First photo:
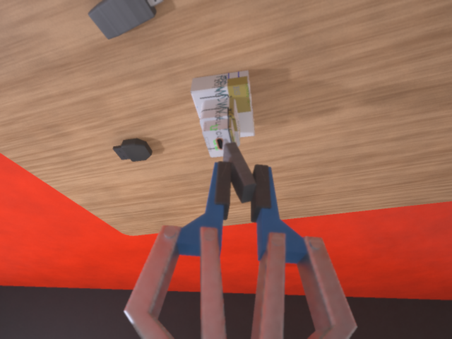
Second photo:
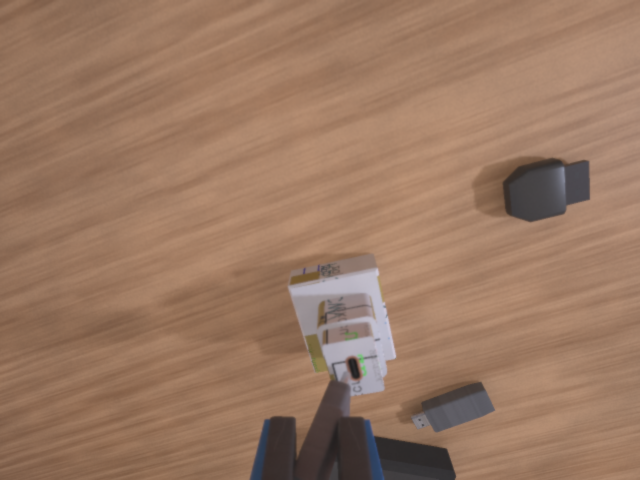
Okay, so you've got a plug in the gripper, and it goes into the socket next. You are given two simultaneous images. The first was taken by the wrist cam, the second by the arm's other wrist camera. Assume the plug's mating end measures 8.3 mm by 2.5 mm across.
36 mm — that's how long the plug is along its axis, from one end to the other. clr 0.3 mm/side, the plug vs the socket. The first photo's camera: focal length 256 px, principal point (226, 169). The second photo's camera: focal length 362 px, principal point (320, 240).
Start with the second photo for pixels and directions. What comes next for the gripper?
Tilt the plug's tail end 19° right and 5° closer to the camera, pivoting on its tip. Twist it 15° counterclockwise, as seen from its tail end. Move the plug 3 mm right and 2 mm closer to the camera. Then slide it straight in.
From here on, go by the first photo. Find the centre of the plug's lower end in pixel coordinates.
(224, 144)
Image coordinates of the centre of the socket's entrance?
(220, 143)
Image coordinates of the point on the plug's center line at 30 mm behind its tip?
(243, 184)
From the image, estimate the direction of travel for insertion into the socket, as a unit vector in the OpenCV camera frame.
[0.02, -0.80, 0.60]
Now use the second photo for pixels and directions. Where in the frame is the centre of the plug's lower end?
(346, 380)
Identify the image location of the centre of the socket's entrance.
(354, 368)
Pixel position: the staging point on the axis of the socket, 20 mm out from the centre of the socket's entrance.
(358, 419)
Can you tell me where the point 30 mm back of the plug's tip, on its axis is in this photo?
(312, 471)
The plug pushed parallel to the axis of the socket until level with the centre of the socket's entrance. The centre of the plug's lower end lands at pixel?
(346, 374)
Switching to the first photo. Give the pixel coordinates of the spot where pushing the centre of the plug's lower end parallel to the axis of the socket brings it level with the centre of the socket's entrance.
(224, 141)
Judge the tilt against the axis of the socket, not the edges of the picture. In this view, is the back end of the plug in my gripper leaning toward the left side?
No
